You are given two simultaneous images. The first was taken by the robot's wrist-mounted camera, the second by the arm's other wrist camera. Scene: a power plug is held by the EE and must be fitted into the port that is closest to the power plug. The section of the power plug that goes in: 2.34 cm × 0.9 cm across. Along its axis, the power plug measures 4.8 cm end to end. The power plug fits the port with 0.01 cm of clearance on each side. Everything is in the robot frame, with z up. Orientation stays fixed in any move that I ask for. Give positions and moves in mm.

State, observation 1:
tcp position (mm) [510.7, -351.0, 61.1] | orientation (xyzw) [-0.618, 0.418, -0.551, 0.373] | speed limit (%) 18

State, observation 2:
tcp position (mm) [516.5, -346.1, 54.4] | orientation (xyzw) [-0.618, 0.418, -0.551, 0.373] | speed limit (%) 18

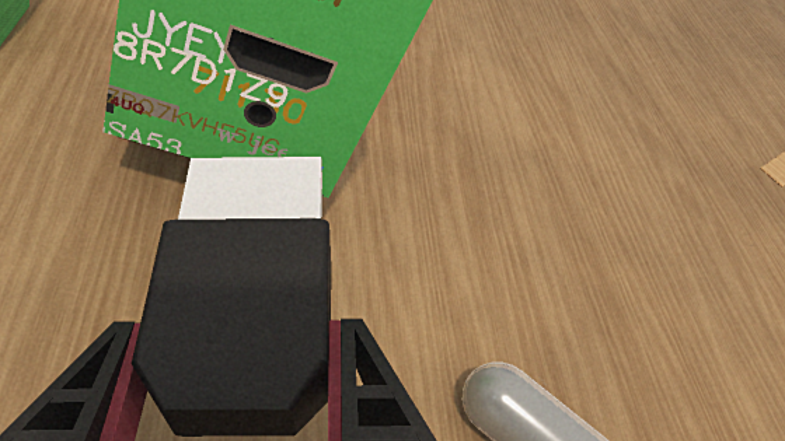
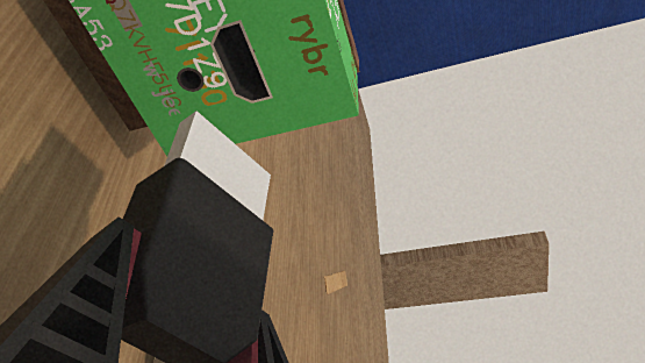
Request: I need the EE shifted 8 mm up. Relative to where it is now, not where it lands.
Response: [0.0, 0.0, 8.0]
